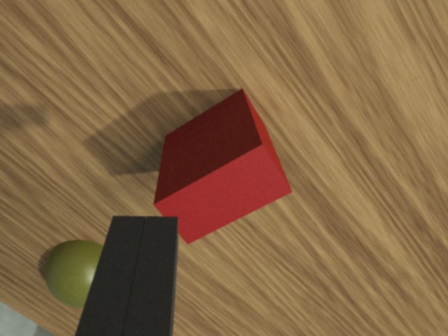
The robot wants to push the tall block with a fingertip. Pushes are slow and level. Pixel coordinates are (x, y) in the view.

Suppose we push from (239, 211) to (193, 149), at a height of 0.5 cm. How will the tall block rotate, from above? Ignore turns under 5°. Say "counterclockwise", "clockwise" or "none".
clockwise
